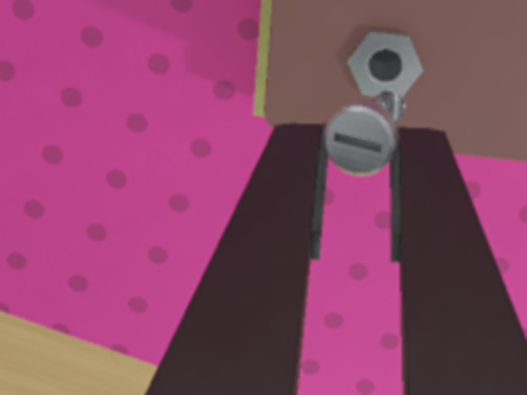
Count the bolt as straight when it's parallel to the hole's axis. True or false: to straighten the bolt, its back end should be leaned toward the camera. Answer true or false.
false
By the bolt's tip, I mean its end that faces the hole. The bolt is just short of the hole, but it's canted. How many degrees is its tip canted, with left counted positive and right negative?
-12°
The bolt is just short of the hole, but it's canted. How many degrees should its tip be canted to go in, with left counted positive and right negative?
+12°
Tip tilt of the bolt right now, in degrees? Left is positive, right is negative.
-12°
